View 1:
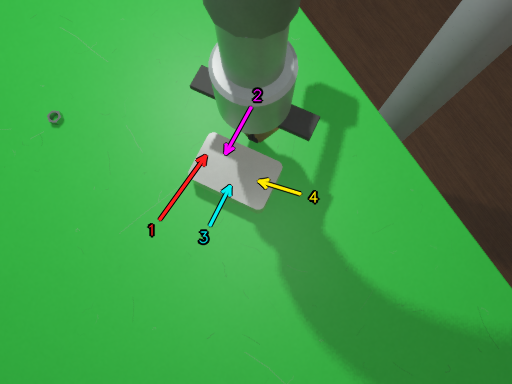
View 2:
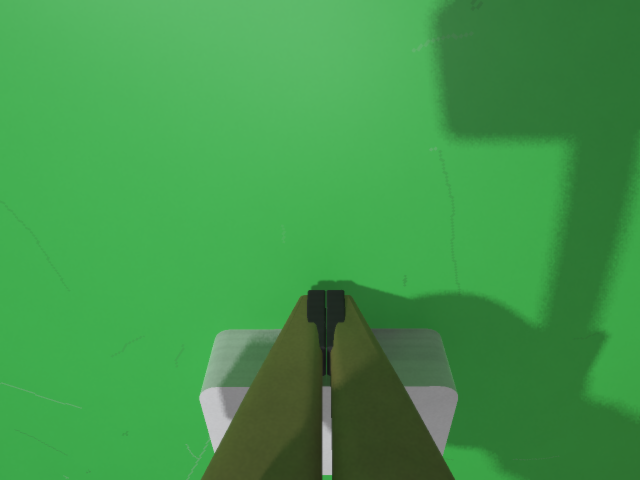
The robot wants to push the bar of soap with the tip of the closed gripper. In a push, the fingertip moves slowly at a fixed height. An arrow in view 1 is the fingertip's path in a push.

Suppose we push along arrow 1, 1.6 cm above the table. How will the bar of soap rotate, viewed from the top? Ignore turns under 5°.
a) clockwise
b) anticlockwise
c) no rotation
a
